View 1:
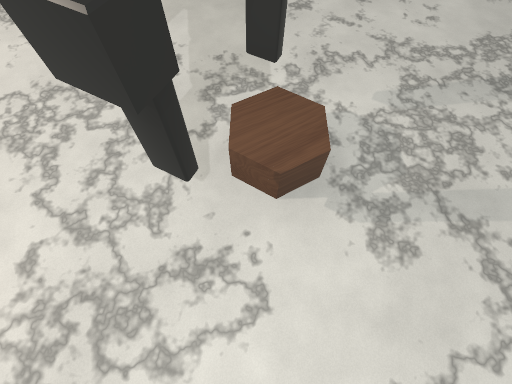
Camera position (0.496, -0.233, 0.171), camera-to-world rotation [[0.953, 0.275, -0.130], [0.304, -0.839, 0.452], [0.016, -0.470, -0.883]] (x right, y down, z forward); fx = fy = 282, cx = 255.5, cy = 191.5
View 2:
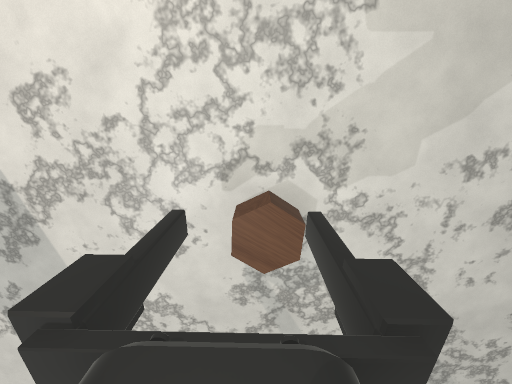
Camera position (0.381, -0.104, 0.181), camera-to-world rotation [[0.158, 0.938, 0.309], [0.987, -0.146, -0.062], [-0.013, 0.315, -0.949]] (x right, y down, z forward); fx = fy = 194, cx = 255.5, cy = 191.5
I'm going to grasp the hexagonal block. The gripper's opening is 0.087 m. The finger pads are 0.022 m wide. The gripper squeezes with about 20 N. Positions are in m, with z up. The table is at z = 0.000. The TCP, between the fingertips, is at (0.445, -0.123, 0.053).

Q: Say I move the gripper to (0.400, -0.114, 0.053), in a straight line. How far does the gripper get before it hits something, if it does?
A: All the way
